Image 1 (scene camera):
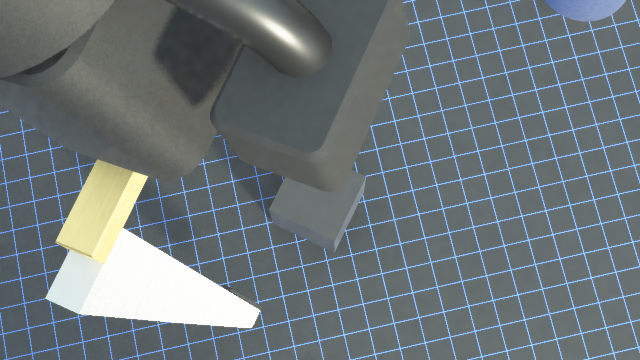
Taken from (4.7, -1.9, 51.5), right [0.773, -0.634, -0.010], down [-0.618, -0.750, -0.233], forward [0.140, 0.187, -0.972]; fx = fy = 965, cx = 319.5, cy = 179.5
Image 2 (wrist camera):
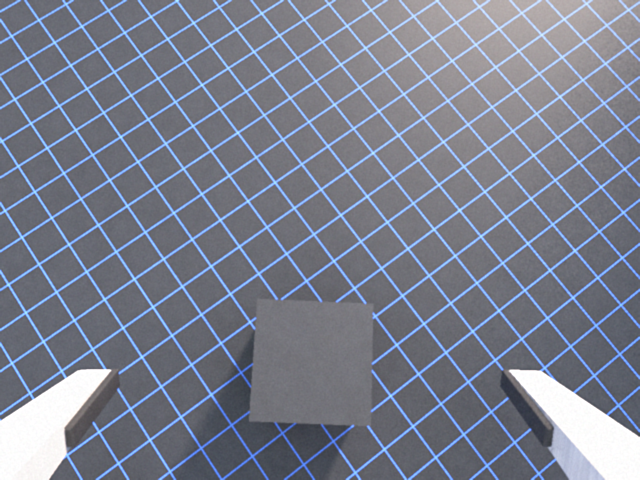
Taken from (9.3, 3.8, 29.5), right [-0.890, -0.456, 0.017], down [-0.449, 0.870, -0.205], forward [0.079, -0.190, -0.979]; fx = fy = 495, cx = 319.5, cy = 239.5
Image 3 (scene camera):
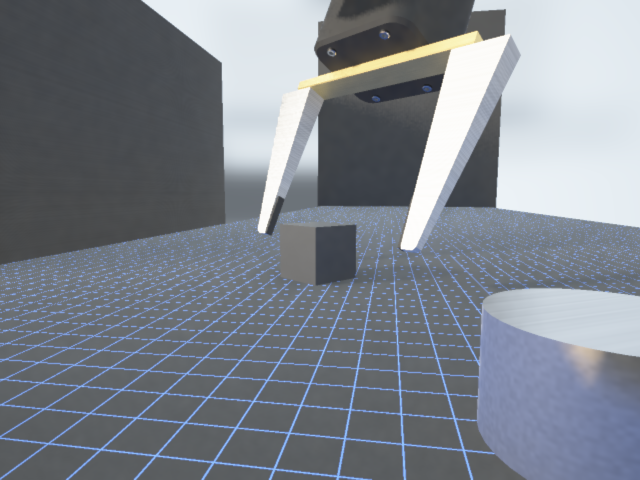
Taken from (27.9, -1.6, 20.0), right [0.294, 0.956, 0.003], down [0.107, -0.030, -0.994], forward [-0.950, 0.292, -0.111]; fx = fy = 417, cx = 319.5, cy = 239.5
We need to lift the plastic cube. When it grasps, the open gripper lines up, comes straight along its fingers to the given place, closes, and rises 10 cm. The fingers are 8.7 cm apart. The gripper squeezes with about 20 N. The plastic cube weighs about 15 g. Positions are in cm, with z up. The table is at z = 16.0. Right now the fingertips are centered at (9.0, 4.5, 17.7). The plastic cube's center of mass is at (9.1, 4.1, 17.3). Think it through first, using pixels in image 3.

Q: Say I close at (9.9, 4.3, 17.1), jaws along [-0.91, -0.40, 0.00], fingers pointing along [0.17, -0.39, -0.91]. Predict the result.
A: Open fingertips: (273, 246) and (403, 269)
Their height above the table: 1.1 cm
Way in: clear.
The fingers overlap it by 1.7 cm from their tips.
Width at the pads: 2.5 cm
Once gripped, the pads press on it head-on.
Weight: about 15 g
Center of mass: (317, 251)
The pads can hold that.
Answer: It's held firmly, and lifts cleanly.
